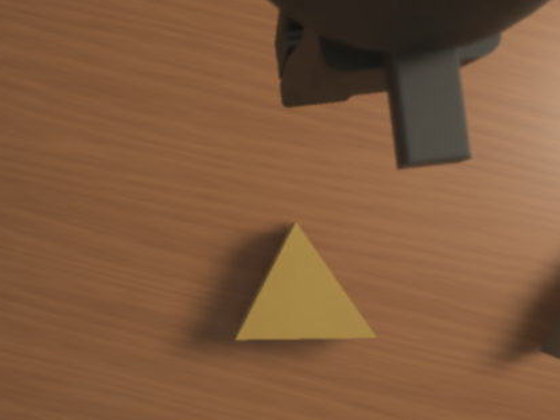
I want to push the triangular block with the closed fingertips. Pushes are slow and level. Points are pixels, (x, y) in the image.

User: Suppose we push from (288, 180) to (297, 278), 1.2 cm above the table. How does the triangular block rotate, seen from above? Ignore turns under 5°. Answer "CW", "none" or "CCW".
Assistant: none
